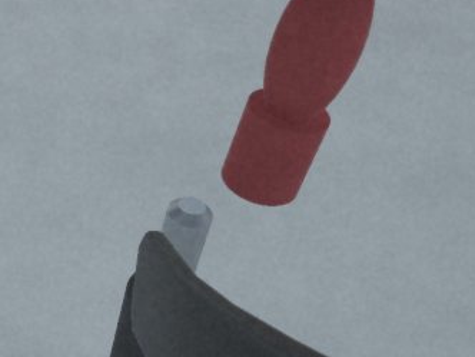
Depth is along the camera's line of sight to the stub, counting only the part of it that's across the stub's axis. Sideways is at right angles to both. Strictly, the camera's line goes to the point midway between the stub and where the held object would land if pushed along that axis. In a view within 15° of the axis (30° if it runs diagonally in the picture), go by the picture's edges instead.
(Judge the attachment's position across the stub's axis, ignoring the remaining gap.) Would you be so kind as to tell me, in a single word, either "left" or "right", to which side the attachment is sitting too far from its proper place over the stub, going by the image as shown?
right

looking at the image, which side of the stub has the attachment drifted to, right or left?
right

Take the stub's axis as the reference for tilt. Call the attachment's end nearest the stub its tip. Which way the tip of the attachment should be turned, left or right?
It should be turned to the right.

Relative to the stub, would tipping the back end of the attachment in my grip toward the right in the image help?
No

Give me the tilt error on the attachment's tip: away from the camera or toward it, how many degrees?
Toward the camera, 2°
